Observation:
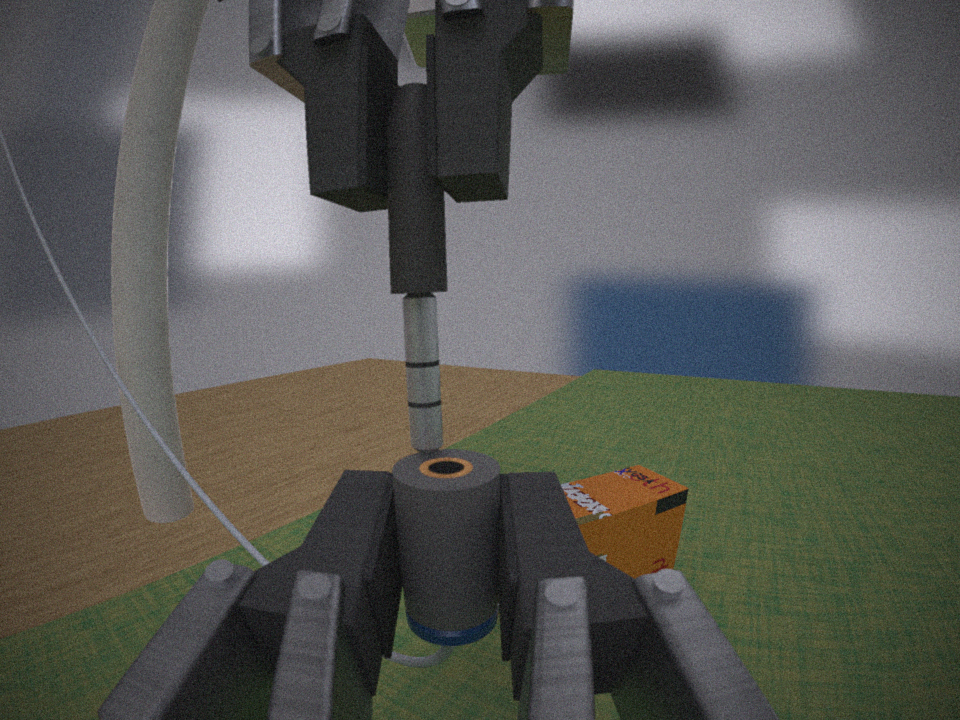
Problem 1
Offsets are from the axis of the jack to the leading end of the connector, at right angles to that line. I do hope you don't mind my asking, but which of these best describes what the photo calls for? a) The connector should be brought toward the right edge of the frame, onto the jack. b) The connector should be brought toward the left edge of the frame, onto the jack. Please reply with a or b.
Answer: a
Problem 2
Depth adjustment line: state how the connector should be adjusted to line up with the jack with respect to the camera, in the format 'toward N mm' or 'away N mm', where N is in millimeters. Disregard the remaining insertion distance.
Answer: toward 7 mm
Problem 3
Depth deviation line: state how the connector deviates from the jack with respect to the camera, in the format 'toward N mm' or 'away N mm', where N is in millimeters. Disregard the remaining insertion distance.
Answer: away 7 mm
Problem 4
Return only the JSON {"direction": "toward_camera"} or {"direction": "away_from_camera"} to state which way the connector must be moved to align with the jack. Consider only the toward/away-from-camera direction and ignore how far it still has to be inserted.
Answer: {"direction": "toward_camera"}
